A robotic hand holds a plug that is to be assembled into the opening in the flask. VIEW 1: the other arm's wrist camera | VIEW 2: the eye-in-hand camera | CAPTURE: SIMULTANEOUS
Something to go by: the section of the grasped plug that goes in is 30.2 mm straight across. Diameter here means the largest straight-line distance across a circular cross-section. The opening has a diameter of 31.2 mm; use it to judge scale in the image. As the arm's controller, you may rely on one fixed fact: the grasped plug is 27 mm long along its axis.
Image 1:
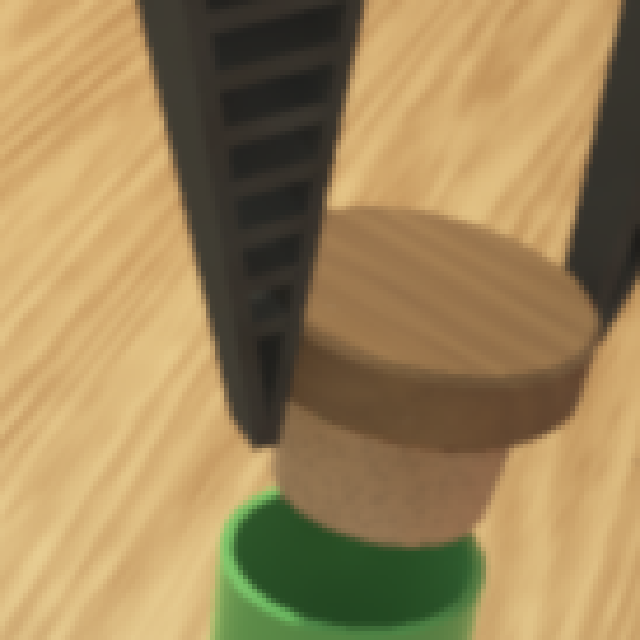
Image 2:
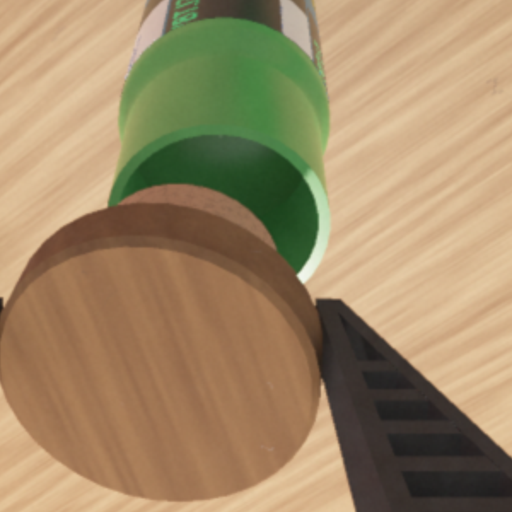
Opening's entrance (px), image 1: (352, 554)
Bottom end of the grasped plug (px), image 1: (379, 481)
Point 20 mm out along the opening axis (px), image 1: (373, 416)
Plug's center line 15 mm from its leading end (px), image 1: (406, 375)
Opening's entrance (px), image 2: (217, 224)
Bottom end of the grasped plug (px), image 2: (185, 267)
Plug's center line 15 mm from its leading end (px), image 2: (168, 327)
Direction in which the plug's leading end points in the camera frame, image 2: [0.17, -0.44, 0.88]
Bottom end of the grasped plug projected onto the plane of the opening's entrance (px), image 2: (188, 239)
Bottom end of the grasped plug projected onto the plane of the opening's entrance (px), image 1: (370, 534)
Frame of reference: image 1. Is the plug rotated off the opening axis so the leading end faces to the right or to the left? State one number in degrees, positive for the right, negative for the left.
-5
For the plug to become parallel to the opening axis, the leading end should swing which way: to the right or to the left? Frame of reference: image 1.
Right
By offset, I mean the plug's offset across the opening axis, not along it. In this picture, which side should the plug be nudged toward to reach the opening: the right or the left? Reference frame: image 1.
It should be nudged toward the left.
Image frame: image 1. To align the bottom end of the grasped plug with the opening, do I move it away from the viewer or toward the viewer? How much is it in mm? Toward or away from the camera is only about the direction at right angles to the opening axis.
5.0 mm toward
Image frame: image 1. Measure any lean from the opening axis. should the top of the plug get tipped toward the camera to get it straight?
yes
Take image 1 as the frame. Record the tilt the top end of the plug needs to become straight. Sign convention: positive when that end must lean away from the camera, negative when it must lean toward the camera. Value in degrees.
-3°
